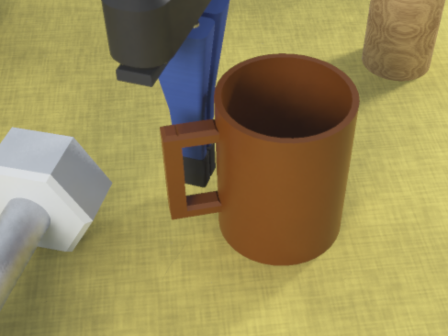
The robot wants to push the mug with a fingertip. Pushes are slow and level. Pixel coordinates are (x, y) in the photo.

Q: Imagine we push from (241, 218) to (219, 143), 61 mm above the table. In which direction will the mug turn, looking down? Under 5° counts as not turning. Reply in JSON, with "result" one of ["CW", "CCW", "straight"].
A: {"result": "CW"}
